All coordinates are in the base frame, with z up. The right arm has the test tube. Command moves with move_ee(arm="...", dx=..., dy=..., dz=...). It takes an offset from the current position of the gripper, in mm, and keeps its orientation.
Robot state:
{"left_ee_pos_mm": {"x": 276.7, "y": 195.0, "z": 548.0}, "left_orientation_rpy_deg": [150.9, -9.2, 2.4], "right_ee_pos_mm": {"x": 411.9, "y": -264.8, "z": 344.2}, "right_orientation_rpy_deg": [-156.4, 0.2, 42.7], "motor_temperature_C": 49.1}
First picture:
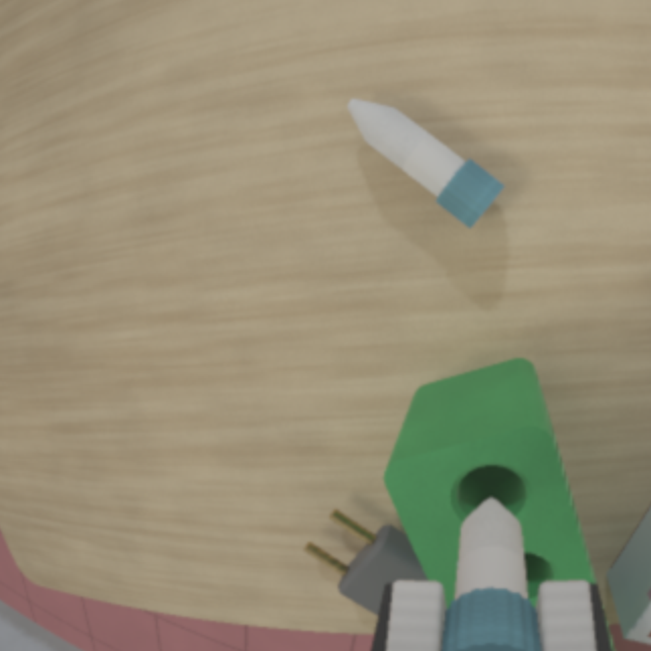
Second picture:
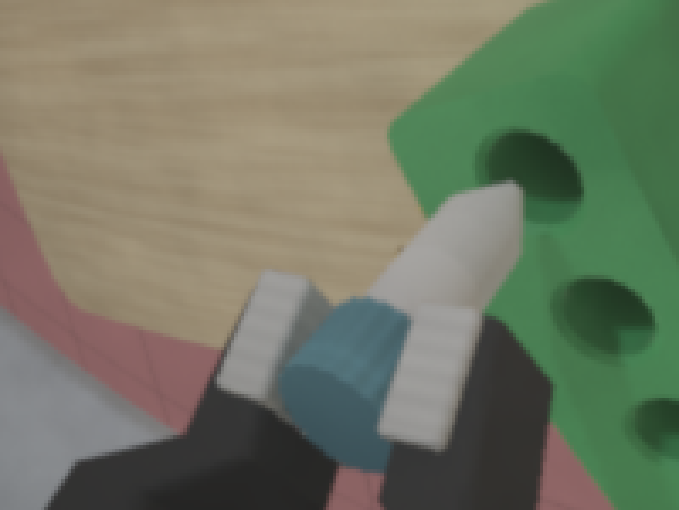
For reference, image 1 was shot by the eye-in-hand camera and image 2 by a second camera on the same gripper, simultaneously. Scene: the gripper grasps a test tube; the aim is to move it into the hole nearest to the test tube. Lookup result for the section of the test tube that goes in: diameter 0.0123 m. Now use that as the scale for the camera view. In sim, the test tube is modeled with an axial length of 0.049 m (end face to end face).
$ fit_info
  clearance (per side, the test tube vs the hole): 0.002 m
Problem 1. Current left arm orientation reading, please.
[150.9, -9.2, 2.4]

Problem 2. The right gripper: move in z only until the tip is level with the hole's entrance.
move_ee(arm="right", dx=0.0, dy=0.0, dz=-5.3)
